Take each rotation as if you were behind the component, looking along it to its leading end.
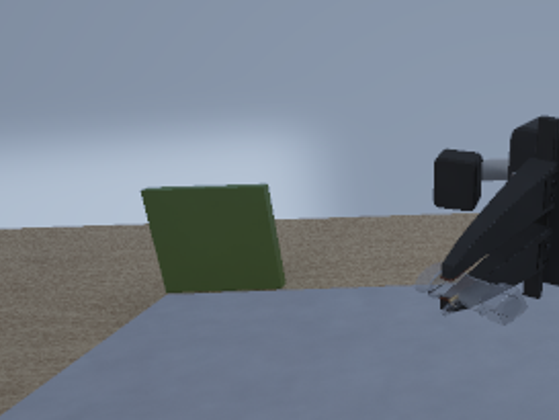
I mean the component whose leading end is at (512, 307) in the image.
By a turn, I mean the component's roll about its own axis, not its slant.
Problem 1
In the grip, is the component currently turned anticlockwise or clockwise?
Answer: clockwise

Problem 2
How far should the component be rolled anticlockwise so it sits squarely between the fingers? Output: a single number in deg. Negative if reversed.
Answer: 24
